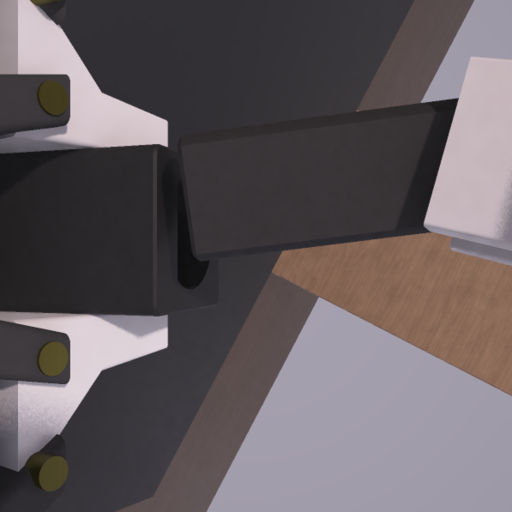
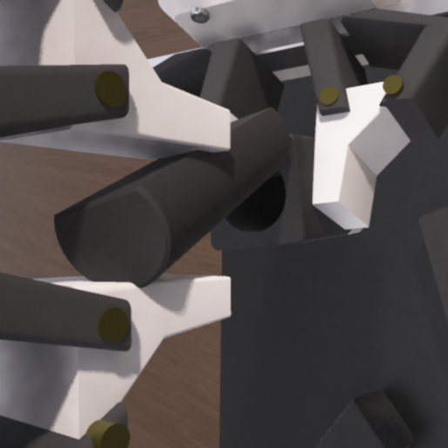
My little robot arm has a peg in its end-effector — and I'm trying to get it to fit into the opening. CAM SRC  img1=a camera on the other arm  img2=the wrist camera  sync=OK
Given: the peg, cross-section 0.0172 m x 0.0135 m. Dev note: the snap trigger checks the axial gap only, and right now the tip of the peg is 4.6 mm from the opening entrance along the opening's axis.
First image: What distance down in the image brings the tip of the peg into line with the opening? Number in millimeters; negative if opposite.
+5
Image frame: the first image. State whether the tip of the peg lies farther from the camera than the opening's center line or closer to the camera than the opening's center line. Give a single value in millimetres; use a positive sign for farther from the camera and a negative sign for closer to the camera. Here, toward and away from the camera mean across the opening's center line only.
-11
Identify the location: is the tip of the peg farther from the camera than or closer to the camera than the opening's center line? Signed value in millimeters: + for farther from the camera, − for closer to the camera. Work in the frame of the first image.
-11
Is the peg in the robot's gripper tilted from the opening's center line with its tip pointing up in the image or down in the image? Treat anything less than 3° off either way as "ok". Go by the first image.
Down
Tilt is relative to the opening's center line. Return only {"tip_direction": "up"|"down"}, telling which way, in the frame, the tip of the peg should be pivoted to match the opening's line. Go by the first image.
{"tip_direction": "up"}
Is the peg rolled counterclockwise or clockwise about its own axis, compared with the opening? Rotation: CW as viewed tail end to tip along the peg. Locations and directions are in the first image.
Counterclockwise
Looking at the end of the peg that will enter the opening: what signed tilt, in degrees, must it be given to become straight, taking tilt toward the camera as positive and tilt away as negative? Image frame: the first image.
-17°
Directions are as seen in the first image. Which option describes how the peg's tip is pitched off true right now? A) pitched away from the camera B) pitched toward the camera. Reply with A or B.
B
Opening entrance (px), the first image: (191, 232)
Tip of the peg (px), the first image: (188, 198)
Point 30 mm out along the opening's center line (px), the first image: (388, 230)
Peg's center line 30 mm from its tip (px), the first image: (409, 170)
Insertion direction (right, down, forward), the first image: [-0.95, 0.00, 0.33]
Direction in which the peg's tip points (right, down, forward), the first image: [-0.99, 0.12, 0.04]
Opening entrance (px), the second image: (250, 193)
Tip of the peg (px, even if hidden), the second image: (251, 139)
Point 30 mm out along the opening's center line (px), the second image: (173, 195)
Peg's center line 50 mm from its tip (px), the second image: (147, 209)
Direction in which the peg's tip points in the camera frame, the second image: [0.22, -0.37, 0.90]
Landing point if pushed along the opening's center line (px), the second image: (261, 140)
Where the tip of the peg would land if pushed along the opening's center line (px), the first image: (157, 199)
